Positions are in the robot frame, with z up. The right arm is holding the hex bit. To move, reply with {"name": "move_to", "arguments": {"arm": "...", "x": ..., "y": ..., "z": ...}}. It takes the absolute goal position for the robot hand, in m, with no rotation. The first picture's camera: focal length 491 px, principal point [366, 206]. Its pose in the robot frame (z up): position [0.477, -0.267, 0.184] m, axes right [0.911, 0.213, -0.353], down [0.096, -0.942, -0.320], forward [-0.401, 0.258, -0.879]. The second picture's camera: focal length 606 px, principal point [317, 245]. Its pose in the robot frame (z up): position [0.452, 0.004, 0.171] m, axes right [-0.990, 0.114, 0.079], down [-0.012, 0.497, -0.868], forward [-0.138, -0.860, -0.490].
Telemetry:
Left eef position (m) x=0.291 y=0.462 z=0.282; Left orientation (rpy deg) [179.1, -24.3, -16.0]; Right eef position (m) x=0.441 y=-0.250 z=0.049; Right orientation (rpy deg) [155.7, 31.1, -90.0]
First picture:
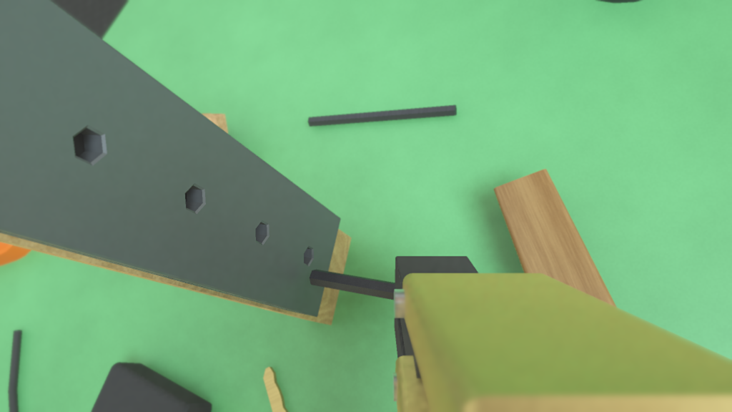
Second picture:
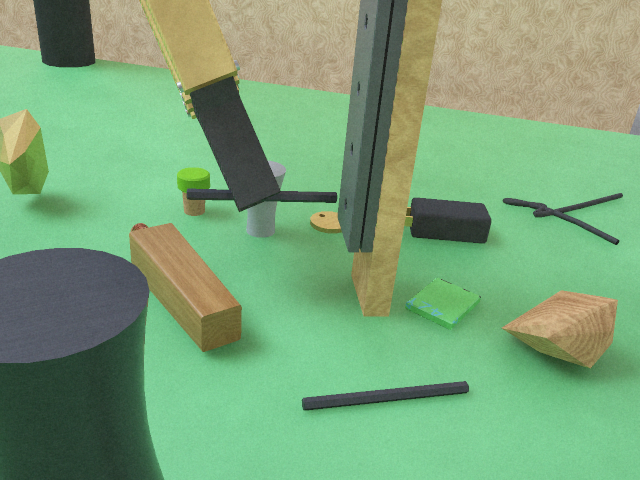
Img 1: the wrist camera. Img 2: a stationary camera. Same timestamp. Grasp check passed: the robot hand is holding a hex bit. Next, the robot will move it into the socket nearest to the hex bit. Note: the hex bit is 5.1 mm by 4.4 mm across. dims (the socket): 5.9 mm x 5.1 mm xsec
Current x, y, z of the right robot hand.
x=0.441 y=-0.250 z=0.049

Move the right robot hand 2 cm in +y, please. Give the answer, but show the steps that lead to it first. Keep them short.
Now at x=0.441 y=-0.250 z=0.049
Move by x=0.000 y=0.020 z=0.000
x: 0.441 + 0.000 = 0.441
y: -0.250 + 0.020 = -0.230
z: 0.049 + 0.000 = 0.049
So: {"name": "move_to", "arguments": {"arm": "right", "x": 0.441, "y": -0.230, "z": 0.049}}
